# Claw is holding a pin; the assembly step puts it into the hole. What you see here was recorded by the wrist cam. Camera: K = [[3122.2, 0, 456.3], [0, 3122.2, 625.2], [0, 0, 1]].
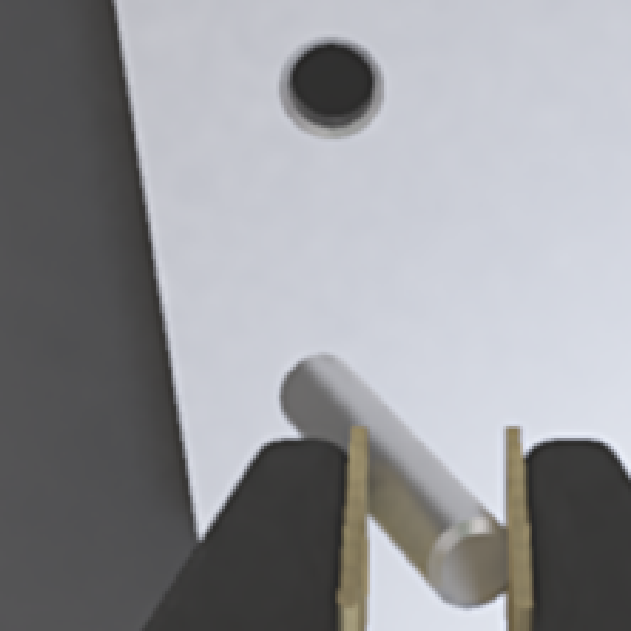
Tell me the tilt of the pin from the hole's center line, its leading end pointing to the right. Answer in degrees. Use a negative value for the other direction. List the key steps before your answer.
Leading end at (316, 391)
20 mm back along its center line: (424, 509)
If it were straight, that would be at (303, 539)
The difference has a component of 117.1 px to the right
At about 19.51 px/mm, that's 117.1 / 19.51 = 6.0 mm
Its back end leans asin(6.0 / 20) = 17° that way, so its leading end points to the left
Final answer: -17
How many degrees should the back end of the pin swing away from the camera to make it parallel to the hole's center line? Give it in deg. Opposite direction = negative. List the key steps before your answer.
Leading end at (316, 391)
20 mm back along its center line: (424, 509)
If it were straight, that would be at (303, 539)
The difference has a component of 33.0 px nearer to the camera
At about 17.74 px/mm, that's 33.0 / 17.74 = 1.9 mm
Its back end leans asin(1.9 / 20) = 5° that way, so its leading end points further from the camera
Final answer: 5
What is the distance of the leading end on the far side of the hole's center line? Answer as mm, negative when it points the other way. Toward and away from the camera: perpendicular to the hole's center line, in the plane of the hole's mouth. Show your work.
Leading end at (316, 391), hole at (331, 88)
Gap along the axis ≈ 36.7 mm
Pushed straight in, it lands at (335, 185)
Its miss has a component of 95.8 px further from the camera
Scale that way ≈ 14.39 px/mm
Offset = 95.8 / 14.39 = 6.7 mm
Final answer: 6.7
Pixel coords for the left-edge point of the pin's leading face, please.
(286, 391)
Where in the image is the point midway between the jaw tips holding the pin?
(436, 506)
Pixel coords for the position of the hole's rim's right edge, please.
(375, 93)
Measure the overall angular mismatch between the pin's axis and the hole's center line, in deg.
18
